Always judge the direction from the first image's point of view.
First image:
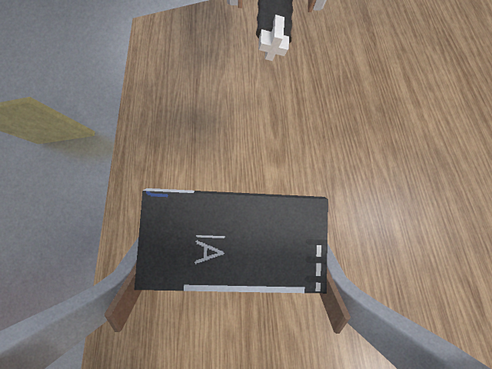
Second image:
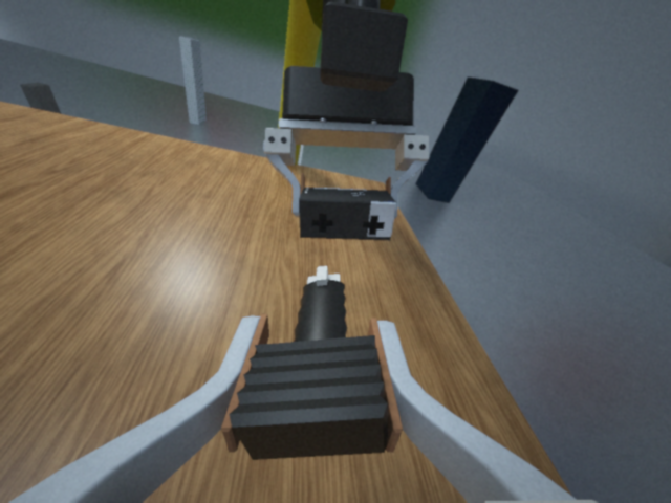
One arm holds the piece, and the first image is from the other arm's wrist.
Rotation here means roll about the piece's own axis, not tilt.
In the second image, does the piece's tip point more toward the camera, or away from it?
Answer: Away
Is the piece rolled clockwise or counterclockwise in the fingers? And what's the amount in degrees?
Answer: 11° clockwise
